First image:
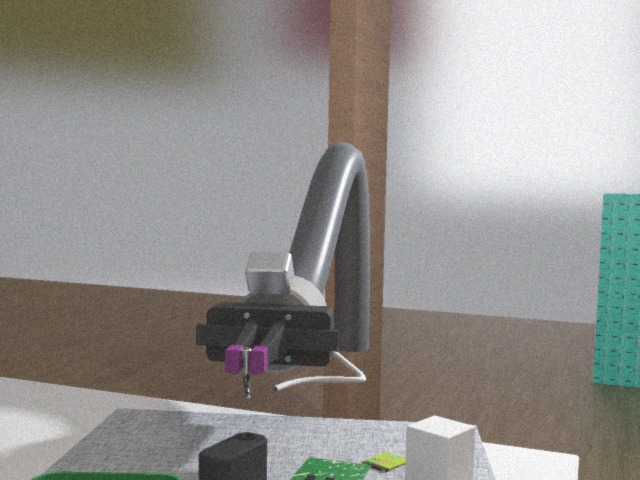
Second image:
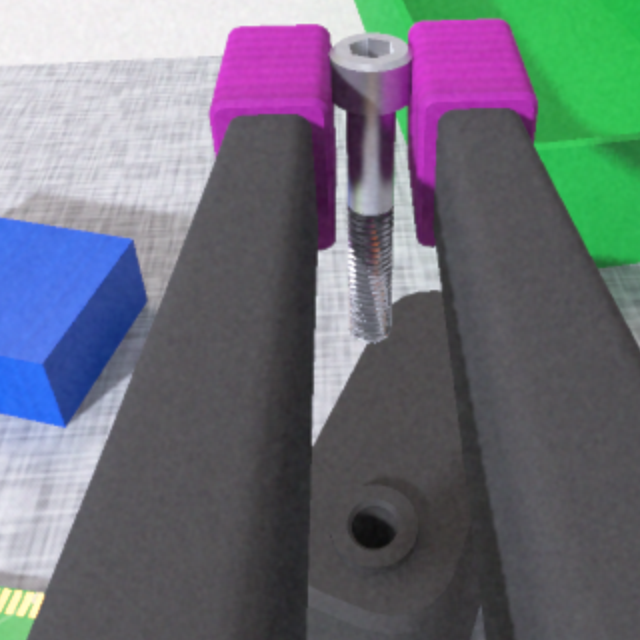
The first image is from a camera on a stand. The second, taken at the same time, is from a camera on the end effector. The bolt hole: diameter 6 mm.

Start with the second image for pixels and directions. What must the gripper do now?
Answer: Swing the held bolt's top 3 degrees nearer to the camera, pivoting on its tip. Shift the held bolt 6.1 mm nearer to the camera. Then push it straight in.
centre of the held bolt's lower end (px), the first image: (247,397)
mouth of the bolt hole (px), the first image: (248,435)
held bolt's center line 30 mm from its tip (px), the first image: (246,356)
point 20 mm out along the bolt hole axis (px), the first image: (248,408)
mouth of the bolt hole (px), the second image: (374,524)
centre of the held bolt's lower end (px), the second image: (370,328)
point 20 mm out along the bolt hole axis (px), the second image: (372,427)
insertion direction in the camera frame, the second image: [0.02, 0.82, 0.57]
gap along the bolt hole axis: 29.9 mm
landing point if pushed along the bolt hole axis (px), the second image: (373,482)
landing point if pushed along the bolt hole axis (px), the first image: (246,437)
